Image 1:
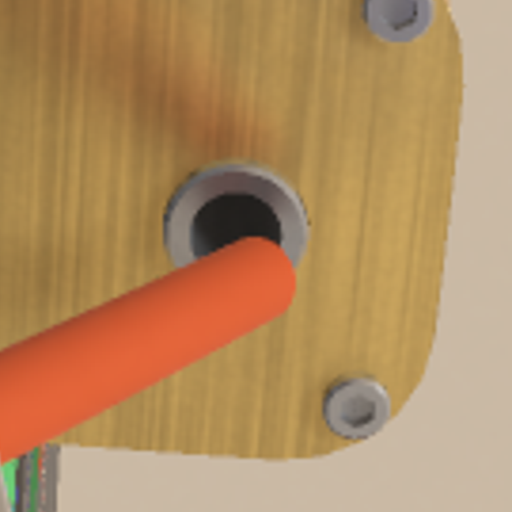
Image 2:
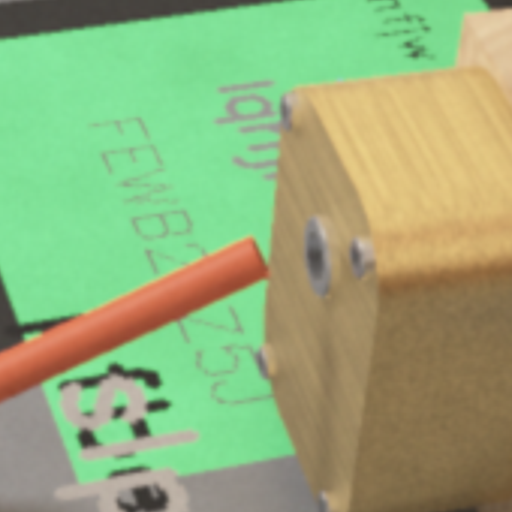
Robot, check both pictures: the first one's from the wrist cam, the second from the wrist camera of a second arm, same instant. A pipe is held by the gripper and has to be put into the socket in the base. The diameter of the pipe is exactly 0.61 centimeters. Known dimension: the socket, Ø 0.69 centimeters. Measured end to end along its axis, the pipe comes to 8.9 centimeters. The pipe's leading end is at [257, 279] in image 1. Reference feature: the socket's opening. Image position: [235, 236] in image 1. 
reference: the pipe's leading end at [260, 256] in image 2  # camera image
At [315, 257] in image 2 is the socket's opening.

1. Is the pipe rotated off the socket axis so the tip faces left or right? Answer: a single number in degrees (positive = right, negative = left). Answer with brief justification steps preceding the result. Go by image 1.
Tip at [257, 279]
30 mm back along its center line: [33, 391]
If it were straight, that would be at [264, 480]
The difference has a component of 231.1 px left
At about 16.93 px/mm, that's 231.1 / 16.93 = 13.7 mm
Its tail end leans asin(13.7 / 30) = 27° that way, so its tip points right
Final answer: 27
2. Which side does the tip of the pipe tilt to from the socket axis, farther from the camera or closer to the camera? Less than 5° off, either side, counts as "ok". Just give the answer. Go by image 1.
Farther
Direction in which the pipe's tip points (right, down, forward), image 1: [0.63, -0.16, 0.76]
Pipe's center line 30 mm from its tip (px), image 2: [61, 350]
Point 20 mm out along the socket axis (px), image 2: [170, 277]
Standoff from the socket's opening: 7.8 mm
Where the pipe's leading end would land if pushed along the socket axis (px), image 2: [316, 248]
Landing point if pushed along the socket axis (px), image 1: [255, 238]
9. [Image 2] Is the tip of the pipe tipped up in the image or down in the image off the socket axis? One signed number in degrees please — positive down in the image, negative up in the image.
-17
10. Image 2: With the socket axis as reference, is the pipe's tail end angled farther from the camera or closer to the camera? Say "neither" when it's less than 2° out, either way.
Farther
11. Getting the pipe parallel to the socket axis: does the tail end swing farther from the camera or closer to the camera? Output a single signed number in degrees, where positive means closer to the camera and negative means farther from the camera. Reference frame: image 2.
23
